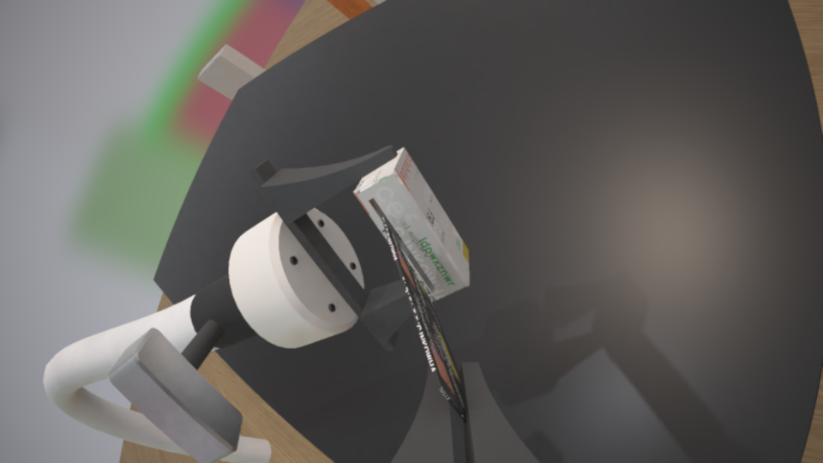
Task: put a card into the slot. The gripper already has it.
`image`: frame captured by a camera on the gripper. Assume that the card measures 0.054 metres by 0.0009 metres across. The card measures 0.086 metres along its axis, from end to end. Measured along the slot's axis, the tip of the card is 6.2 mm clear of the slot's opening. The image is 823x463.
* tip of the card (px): [408, 262]
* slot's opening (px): [404, 248]
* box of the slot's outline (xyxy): [368, 197, 438, 294]
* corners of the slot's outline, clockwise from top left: [368, 200], [373, 197], [438, 291], [433, 294]
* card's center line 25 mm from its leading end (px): [421, 298]
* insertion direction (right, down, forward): [0.10, -0.45, 0.89]
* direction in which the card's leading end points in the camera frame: [-0.22, -0.52, 0.83]
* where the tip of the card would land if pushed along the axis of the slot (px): [409, 255]

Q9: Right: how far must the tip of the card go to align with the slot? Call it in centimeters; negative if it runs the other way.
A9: -0.3

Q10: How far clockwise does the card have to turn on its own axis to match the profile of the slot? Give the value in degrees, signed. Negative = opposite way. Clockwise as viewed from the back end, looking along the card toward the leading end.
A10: -8

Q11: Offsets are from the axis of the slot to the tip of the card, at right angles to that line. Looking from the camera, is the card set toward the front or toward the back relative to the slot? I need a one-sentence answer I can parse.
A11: It is set toward the back.

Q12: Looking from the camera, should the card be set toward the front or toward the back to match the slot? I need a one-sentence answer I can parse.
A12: It should be set toward the front.

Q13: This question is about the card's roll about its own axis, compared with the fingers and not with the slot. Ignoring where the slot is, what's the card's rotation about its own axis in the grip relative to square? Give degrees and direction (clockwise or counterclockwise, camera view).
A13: 22° counterclockwise

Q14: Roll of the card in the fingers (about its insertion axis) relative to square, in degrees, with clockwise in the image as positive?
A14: -22°

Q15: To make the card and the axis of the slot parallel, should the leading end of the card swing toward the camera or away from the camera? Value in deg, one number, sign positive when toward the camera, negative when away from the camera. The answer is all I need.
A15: -1

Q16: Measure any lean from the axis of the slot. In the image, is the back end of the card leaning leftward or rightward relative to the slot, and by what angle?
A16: Rightward, 19°

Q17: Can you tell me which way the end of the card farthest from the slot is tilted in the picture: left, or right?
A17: Right
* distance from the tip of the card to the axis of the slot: 0.4 cm
